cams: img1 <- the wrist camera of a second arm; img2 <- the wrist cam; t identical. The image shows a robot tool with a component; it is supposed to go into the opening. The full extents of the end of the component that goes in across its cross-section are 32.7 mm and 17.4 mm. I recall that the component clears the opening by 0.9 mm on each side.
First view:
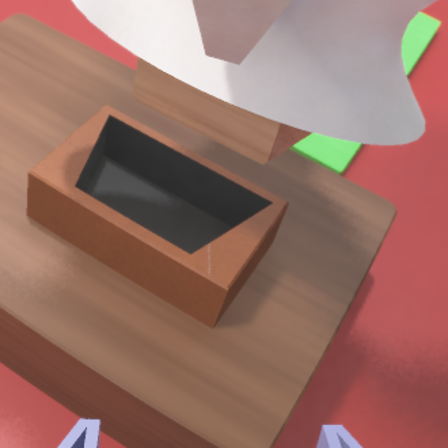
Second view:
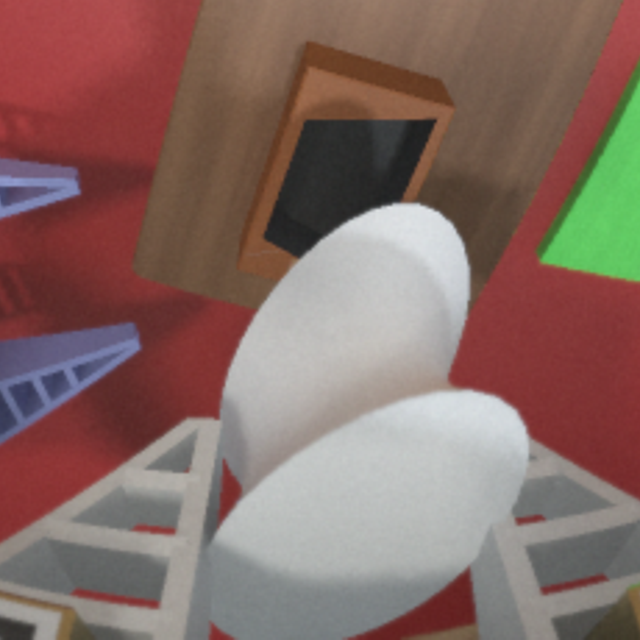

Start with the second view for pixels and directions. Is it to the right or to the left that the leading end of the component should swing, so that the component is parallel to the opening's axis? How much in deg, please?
0°
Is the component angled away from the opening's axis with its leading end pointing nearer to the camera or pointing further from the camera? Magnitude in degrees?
0°
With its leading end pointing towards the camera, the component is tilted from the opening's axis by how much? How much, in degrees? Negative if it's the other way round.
0
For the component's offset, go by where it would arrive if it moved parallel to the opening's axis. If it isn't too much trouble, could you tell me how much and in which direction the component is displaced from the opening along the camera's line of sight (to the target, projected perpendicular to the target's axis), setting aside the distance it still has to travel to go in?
6 mm away from the camera
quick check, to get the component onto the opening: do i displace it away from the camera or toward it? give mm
toward the camera, 6 mm
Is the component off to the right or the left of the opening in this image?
The left
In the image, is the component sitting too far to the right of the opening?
No
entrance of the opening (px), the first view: [161, 187]
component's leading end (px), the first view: [223, 102]
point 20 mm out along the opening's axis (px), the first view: [180, 99]
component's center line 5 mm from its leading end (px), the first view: [230, 76]
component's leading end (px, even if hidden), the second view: [331, 328]
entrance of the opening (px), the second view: [340, 197]
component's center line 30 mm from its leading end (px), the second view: [340, 517]
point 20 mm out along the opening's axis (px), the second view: [347, 277]
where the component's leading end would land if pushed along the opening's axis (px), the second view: [326, 230]
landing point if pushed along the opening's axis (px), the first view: [194, 206]
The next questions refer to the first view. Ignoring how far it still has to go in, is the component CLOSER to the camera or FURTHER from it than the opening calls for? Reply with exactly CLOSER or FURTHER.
CLOSER
